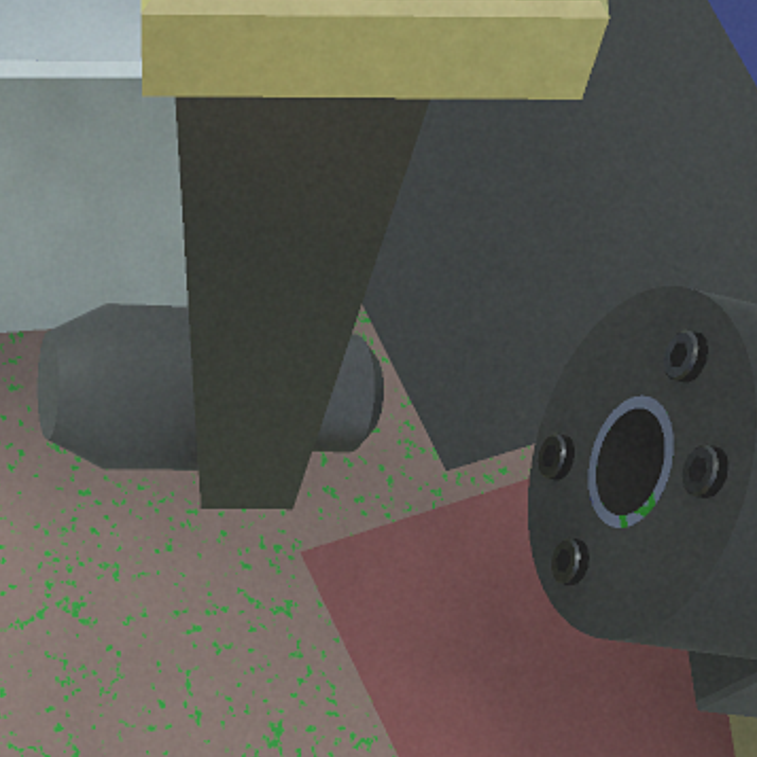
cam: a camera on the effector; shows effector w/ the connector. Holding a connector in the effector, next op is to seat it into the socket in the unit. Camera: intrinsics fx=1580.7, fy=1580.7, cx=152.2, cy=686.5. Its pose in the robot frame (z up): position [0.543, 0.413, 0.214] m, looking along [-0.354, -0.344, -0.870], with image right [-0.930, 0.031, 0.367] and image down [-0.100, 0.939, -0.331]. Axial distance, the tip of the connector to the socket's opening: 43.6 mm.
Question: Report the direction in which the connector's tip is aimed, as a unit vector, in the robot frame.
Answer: [-0.99, -0.08, 0.13]
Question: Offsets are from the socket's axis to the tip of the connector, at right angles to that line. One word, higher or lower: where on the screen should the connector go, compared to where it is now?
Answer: lower
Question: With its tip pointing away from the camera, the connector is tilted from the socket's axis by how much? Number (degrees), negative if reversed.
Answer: -4
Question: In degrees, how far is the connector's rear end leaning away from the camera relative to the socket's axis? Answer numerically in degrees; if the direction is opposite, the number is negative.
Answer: 4
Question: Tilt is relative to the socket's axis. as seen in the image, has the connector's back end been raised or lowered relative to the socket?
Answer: it's been lowered.
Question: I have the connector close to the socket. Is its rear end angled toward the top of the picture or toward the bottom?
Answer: Bottom
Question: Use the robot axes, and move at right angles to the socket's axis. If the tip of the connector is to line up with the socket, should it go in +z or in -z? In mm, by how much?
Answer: -z, 4 mm
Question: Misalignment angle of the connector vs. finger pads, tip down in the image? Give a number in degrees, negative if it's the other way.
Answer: -8
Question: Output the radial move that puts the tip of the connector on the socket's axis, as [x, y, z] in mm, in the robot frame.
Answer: [0.0, 0.1, -4.3]
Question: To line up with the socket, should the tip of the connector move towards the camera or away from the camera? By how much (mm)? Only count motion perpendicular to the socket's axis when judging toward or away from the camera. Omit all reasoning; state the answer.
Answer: Away, 4 mm
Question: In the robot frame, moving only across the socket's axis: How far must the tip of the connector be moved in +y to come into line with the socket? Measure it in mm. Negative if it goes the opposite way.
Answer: 0
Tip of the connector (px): [367, 394]
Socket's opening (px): [629, 462]
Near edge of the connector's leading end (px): [383, 397]
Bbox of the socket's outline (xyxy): [596, 408, 665, 515]
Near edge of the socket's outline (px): [662, 468]
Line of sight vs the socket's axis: 54°
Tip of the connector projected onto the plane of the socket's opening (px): [649, 447]
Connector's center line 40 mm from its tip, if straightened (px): [67, 337]
